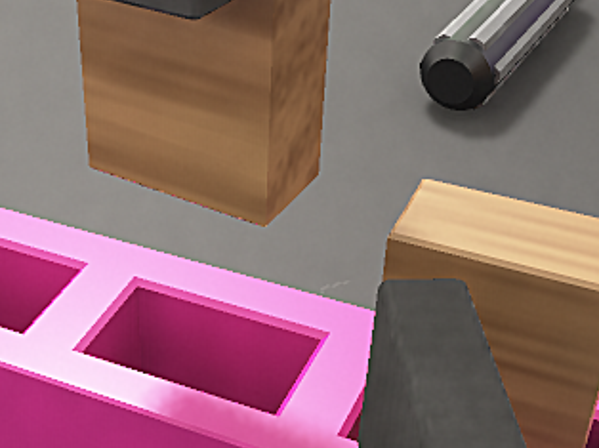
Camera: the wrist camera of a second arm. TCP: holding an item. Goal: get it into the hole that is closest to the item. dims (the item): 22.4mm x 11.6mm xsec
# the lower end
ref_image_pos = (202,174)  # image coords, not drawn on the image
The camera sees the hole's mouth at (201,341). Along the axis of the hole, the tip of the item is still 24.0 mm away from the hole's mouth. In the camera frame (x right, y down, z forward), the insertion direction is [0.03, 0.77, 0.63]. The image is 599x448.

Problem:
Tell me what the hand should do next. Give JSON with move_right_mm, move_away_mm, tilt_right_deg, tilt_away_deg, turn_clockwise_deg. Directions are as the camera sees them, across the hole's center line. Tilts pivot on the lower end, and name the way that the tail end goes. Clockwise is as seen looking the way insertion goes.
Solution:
{"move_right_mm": -0.2, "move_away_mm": -0.1, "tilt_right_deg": 0, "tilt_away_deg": 0, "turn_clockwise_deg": -7}
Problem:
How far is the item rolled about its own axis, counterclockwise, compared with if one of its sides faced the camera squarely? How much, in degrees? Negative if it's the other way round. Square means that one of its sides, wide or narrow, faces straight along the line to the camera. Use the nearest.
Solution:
-32.2
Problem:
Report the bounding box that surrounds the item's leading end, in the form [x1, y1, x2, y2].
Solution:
[95, 127, 312, 227]
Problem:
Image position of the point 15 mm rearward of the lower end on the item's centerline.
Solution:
(202,49)
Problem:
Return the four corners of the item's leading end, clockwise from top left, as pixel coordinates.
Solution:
(95,169), (148,127), (312,179), (263,227)
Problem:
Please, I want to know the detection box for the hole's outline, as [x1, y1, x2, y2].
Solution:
[80, 281, 321, 410]
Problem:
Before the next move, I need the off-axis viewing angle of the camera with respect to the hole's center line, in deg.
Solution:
49.5 degrees
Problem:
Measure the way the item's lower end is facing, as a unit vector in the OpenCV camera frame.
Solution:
[0.03, 0.77, 0.63]
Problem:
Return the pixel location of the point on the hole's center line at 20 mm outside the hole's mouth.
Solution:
(200,205)
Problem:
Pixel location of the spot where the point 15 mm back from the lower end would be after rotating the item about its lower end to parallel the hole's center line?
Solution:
(202,49)
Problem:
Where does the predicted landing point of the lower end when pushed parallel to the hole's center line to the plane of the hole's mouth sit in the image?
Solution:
(203,340)
